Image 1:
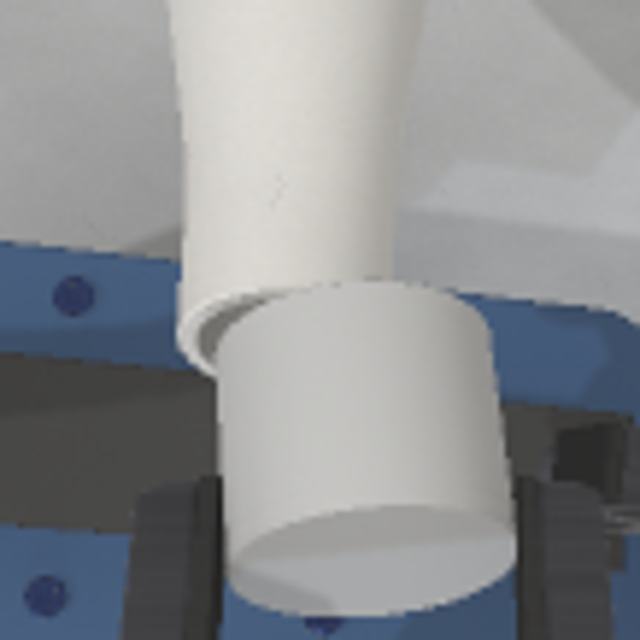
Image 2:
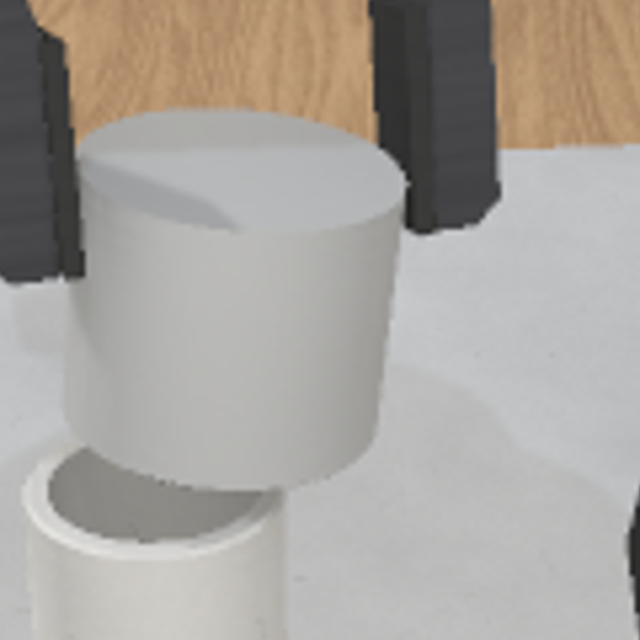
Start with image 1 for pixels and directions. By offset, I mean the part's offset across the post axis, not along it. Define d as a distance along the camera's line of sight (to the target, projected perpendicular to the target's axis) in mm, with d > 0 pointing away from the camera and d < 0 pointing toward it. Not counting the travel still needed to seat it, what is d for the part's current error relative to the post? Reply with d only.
-4.4
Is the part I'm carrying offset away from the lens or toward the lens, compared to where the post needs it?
It's offset toward the lens.
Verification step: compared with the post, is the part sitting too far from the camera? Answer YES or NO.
NO
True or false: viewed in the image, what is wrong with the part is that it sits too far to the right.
True
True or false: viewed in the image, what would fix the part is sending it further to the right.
False
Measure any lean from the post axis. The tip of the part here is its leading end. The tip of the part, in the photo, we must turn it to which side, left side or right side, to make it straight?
right
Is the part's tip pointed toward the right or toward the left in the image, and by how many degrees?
Toward the left, 6°
